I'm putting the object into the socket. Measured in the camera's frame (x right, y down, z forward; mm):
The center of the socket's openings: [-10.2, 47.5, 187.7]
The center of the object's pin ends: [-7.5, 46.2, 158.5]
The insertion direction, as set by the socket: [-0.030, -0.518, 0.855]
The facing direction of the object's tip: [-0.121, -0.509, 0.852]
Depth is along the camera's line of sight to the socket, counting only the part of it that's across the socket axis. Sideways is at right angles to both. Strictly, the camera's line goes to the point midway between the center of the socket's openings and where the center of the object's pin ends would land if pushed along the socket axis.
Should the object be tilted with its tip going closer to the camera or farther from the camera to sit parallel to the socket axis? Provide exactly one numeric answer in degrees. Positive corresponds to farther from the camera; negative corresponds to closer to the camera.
-1
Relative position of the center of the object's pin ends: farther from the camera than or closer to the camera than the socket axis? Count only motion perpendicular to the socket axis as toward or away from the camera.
closer
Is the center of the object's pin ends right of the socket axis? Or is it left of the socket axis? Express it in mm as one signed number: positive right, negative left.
1.3
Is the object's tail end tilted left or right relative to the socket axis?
right
